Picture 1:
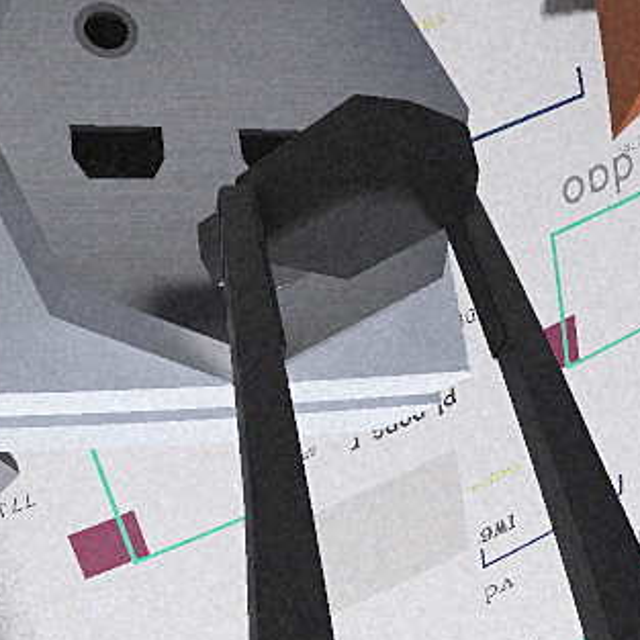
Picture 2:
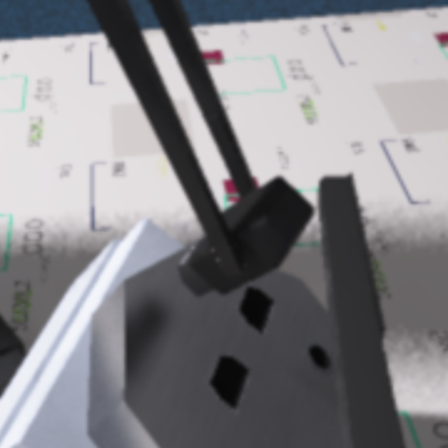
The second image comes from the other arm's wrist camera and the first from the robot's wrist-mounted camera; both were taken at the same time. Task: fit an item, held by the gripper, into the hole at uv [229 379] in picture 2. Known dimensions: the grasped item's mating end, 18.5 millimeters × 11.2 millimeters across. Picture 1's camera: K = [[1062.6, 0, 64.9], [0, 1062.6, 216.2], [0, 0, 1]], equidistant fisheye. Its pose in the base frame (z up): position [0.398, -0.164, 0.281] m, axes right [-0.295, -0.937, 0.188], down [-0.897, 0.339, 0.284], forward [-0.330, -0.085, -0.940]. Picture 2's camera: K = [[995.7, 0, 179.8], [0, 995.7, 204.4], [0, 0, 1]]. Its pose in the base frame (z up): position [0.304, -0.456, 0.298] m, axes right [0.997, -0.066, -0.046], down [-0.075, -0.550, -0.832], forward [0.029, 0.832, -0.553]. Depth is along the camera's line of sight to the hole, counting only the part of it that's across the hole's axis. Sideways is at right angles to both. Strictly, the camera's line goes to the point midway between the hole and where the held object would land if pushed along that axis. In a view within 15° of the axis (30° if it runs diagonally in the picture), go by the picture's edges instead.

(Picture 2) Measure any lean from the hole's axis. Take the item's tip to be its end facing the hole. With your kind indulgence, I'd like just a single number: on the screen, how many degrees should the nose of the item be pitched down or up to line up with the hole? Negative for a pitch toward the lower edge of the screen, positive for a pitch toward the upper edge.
-9°
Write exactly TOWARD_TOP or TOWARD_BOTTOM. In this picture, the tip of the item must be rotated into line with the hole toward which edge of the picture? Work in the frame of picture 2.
TOWARD_BOTTOM
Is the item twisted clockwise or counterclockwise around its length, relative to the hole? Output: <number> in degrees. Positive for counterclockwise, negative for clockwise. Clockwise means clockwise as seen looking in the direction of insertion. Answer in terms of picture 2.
-3
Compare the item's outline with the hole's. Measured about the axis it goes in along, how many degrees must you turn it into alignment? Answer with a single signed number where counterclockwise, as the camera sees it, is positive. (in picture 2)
+3 degrees
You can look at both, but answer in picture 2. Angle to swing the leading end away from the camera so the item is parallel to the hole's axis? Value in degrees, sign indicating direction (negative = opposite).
-18
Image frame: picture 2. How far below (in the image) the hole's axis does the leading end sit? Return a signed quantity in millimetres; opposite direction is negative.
-32.4
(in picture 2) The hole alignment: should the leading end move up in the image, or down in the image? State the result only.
Down
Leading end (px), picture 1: (239, 262)
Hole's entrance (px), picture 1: (284, 155)
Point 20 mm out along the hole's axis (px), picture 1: (321, 111)
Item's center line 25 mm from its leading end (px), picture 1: (331, 206)
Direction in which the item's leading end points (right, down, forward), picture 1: [-0.50, 0.40, 0.77]
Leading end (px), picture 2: (200, 265)
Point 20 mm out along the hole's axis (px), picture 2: (268, 347)
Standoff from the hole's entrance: 13.7 mm
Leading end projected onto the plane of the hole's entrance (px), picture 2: (176, 288)
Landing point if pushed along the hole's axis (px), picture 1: (216, 285)
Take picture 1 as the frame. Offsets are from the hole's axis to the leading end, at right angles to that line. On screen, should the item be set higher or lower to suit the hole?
higher
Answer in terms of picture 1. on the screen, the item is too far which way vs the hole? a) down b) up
a
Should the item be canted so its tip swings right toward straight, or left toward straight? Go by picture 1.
Right
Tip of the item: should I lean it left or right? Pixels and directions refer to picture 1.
Right.
